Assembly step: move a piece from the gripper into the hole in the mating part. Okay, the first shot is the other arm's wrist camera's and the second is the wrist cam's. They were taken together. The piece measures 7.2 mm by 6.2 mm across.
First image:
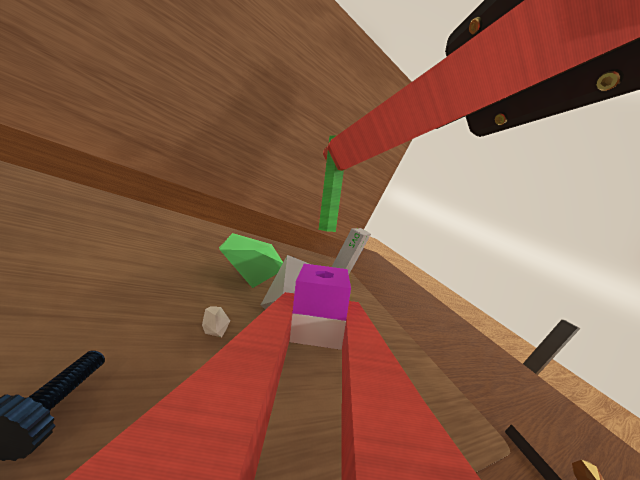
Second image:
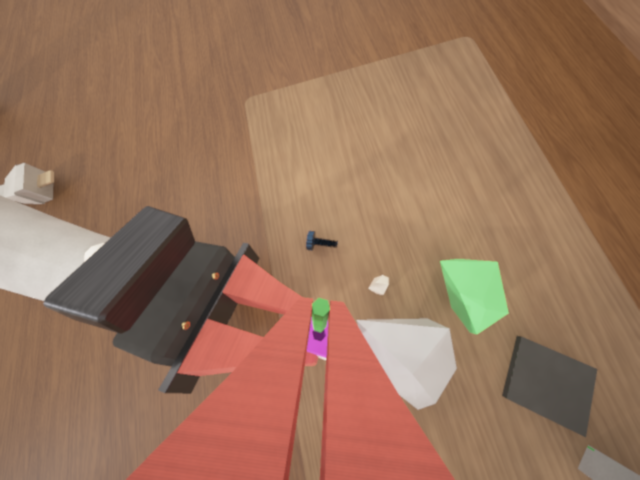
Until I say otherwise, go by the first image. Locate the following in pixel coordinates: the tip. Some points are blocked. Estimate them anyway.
(327, 230)
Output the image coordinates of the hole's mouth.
(324, 274)
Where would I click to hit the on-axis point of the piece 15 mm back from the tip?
(332, 188)
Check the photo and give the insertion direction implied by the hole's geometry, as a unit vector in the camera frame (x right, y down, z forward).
[-0.12, 0.97, 0.20]
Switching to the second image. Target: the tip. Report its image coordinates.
(319, 324)
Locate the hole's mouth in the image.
(319, 333)
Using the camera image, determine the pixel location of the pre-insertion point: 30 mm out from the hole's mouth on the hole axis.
(320, 321)
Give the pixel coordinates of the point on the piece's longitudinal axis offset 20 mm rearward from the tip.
(320, 314)
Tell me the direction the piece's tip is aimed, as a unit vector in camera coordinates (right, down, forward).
[-0.02, 0.54, 0.84]
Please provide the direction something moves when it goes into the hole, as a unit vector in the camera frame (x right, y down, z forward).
[-0.02, 0.54, 0.84]
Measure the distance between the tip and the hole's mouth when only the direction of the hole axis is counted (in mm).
17.3
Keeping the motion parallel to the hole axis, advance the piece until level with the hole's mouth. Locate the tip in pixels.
(318, 331)
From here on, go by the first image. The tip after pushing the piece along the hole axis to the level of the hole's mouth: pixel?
(321, 274)
